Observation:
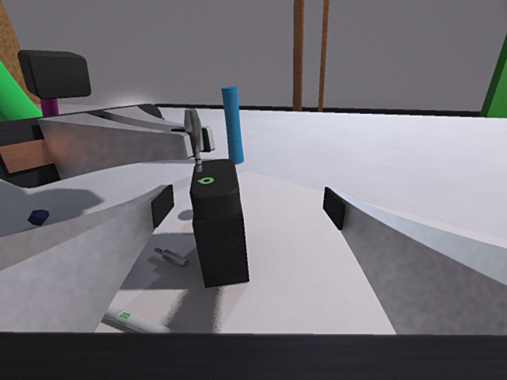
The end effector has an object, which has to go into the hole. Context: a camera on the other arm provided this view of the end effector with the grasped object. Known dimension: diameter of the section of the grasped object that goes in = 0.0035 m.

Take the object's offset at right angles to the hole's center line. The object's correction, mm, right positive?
3.5 mm
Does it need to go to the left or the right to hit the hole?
right
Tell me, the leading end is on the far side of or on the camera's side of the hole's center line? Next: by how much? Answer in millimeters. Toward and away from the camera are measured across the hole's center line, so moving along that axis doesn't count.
Camera's side, 7.5 mm
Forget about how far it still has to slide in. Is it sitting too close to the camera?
Yes
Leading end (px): (199, 171)
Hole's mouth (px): (206, 180)
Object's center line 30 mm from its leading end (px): (192, 121)
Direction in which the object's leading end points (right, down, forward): [0.04, 0.87, 0.48]
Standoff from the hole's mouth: 10.3 mm
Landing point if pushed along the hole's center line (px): (201, 186)
